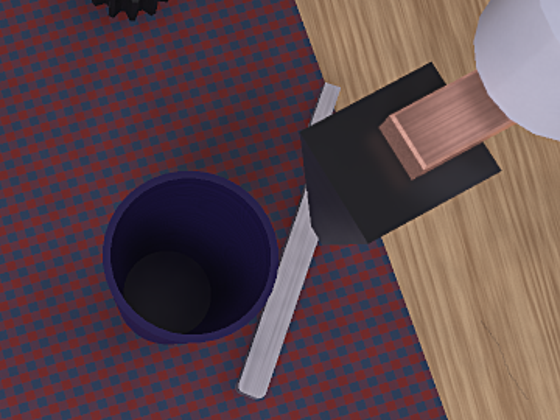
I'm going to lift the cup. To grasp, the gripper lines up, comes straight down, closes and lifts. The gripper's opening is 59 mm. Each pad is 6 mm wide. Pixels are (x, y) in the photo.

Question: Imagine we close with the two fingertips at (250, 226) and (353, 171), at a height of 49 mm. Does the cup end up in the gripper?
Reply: No.
